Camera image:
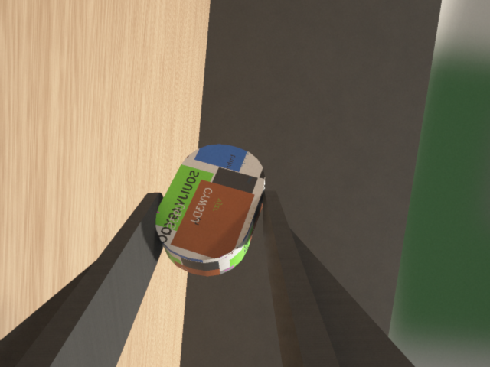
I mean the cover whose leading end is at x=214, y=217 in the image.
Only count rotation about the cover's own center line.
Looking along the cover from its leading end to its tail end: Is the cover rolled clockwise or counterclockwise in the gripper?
counterclockwise
